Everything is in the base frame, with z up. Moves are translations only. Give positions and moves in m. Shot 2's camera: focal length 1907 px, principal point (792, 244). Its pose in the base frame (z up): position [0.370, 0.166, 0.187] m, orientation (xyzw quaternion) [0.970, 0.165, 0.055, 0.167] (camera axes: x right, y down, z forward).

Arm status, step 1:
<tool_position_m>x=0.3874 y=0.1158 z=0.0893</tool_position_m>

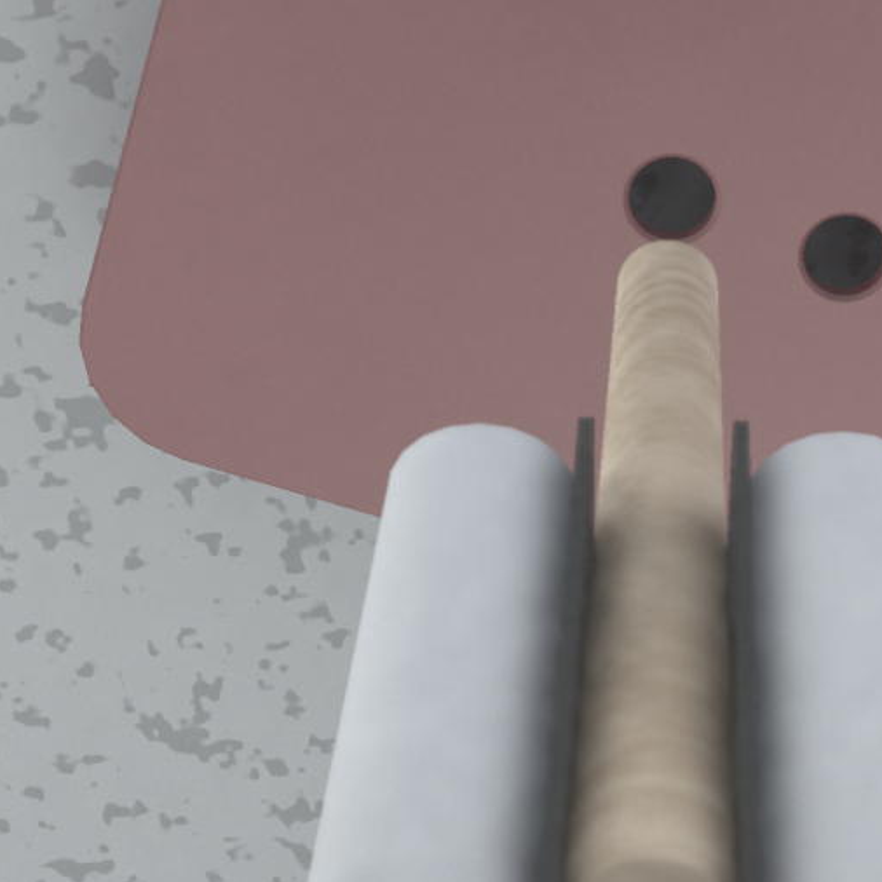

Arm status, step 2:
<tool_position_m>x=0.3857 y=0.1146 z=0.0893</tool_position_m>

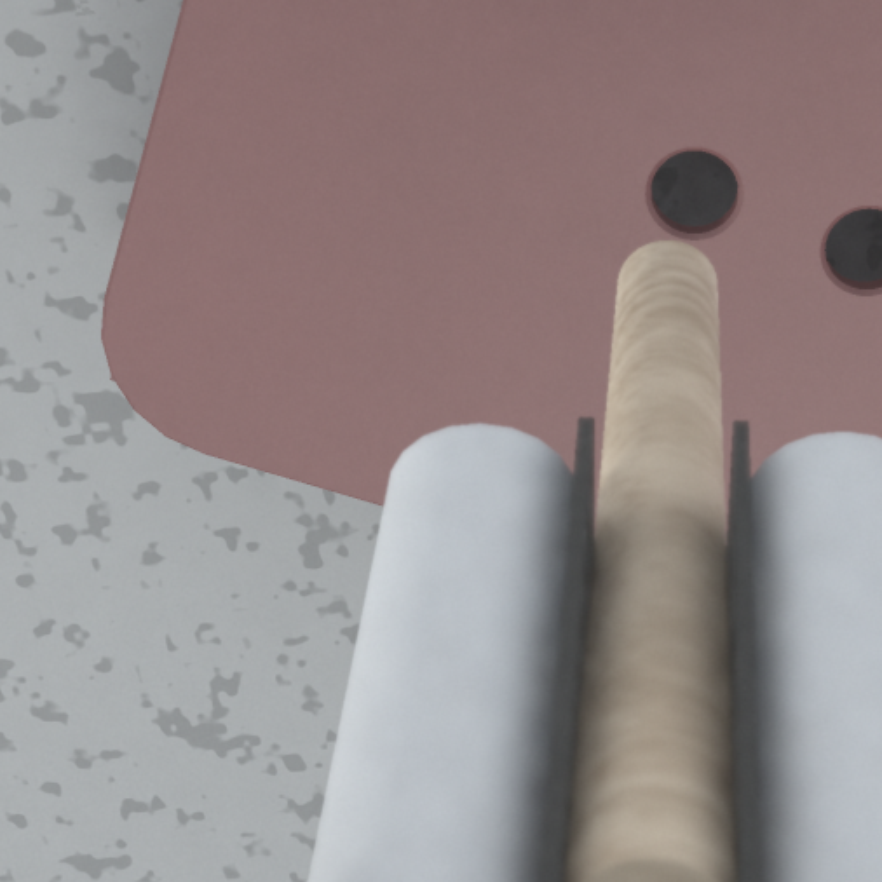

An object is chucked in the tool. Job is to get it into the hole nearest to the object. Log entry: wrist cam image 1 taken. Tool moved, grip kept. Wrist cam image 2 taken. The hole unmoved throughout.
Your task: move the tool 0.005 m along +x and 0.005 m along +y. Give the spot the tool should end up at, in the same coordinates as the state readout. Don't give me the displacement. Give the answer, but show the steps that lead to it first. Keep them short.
Now at x=0.3857 y=0.1146 z=0.0893
Move by x=0.0050 y=0.0050 z=0.0000
x: 0.3857 + 0.0050 = 0.3907
y: 0.1146 + 0.0050 = 0.1196
z: 0.0893 + 0.0000 = 0.0893
=> x=0.3907 y=0.1196 z=0.0893
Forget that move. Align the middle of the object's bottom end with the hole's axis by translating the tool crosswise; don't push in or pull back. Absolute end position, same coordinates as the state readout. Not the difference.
x=0.3881 y=0.1143 z=0.0893
